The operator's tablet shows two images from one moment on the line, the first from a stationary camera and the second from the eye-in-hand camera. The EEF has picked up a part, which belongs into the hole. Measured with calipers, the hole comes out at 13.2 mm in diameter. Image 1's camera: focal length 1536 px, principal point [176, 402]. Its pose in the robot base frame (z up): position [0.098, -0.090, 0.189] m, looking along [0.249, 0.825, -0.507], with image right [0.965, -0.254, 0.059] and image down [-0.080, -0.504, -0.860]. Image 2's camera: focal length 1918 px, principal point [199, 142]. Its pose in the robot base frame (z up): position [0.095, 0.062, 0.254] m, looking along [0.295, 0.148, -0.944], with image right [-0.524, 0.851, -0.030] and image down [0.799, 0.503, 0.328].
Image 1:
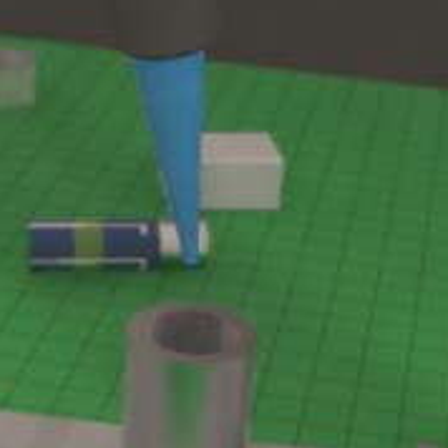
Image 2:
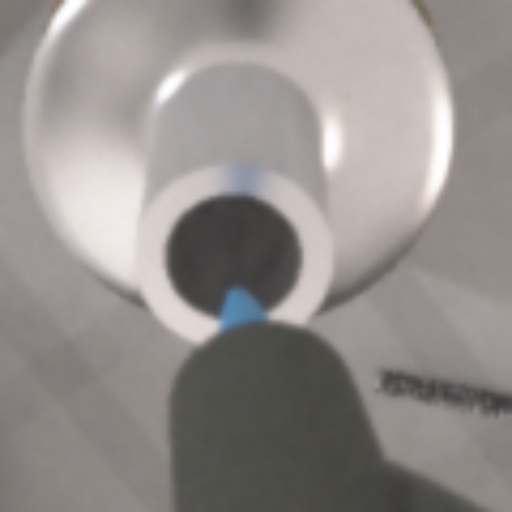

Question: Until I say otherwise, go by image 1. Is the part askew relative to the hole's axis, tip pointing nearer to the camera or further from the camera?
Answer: Further
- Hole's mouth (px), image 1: [192, 332]
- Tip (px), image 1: [191, 261]
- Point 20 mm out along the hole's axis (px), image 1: [202, 203]
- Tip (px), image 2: [238, 299]
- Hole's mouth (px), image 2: [233, 258]
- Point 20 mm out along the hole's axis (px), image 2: [230, 349]
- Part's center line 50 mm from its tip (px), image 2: [282, 493]
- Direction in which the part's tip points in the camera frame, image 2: [-0.04, -0.17, 0.99]
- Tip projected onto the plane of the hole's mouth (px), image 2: [239, 250]
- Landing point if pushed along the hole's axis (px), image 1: [186, 332]
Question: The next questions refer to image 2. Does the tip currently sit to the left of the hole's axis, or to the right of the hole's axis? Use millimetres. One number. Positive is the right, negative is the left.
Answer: 0.5
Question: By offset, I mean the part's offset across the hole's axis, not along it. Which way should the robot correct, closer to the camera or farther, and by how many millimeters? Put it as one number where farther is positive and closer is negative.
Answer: +0.8 mm
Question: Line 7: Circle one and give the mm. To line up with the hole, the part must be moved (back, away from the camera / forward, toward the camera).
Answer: Back, away from the camera, 0.8 mm
